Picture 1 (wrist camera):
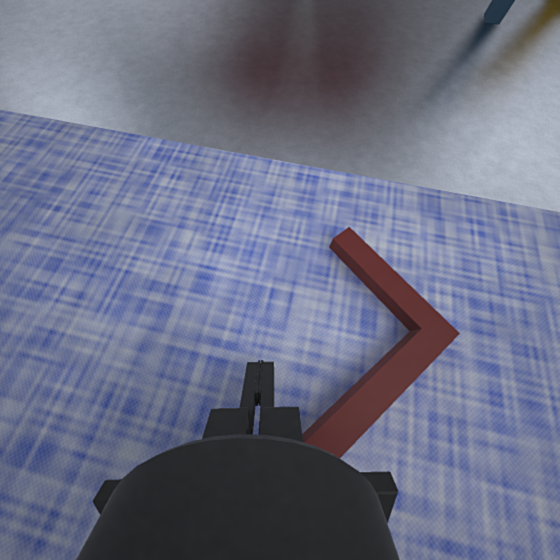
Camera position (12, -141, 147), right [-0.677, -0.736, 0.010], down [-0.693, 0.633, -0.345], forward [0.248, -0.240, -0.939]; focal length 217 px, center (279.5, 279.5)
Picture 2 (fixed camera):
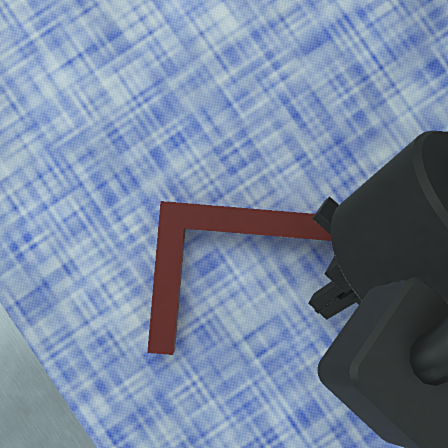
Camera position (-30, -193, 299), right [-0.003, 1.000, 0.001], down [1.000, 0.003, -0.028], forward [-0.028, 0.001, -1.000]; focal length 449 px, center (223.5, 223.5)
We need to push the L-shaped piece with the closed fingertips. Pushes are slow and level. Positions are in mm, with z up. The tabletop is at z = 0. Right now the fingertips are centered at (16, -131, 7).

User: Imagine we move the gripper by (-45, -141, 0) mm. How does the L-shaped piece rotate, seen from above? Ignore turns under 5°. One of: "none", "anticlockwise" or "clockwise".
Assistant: clockwise

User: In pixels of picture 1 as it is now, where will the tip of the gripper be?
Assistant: (453, 270)

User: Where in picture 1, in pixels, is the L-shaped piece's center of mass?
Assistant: (368, 353)

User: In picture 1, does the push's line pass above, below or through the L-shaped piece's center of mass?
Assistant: Above it

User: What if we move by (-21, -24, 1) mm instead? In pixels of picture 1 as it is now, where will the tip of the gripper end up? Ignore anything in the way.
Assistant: (313, 364)
